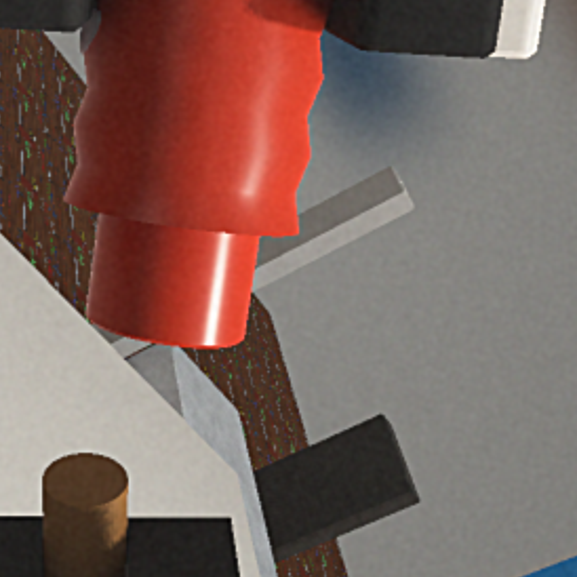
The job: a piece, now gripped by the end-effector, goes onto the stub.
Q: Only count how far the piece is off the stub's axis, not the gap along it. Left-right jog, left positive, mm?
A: 6 mm
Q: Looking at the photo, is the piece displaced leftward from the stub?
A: No
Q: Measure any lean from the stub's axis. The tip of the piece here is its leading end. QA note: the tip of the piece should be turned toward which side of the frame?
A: Right
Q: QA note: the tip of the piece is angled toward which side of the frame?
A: Left
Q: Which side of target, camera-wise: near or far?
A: Near.
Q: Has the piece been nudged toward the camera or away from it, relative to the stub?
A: Toward it
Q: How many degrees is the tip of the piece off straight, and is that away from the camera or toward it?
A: 17.1°, toward the camera
